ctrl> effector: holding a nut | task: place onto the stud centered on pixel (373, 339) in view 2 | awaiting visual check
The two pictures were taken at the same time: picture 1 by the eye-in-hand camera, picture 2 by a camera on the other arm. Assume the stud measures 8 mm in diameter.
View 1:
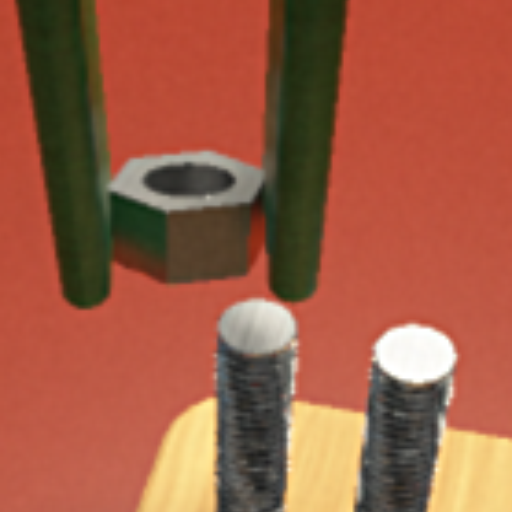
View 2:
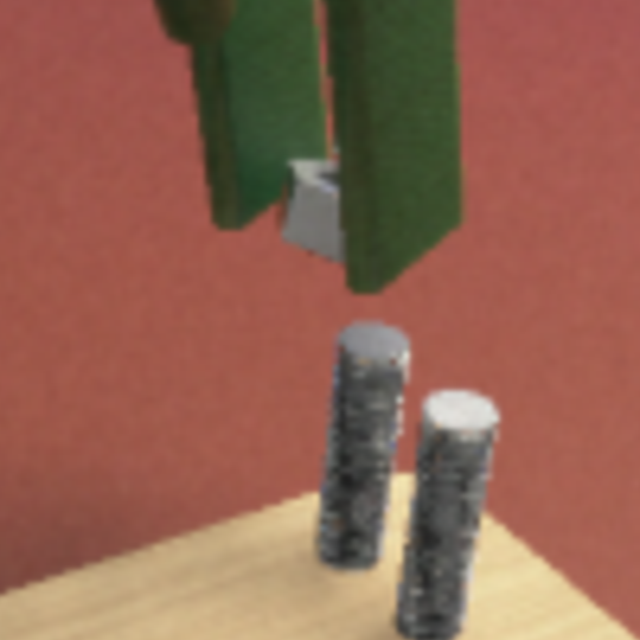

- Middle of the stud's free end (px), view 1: (257, 326)
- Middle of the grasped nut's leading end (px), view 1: (188, 253)
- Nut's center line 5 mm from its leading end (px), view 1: (188, 199)
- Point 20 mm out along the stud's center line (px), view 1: (264, 145)
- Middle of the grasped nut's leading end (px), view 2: (335, 245)
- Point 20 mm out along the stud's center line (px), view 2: (393, 169)
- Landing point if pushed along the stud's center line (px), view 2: (328, 315)
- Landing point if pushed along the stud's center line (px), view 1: (189, 325)

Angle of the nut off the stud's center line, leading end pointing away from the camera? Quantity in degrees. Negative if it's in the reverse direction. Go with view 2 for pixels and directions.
-13

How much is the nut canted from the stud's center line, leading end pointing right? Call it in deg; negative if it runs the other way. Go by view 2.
-10

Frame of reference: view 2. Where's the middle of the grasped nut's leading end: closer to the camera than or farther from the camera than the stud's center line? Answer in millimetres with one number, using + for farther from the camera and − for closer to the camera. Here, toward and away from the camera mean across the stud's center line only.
4.0

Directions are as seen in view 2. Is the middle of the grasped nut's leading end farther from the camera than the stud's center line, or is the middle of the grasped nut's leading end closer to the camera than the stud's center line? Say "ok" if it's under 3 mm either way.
Farther

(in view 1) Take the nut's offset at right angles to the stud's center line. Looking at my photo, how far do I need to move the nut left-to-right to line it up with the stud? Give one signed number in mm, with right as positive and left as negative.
+6.5 mm
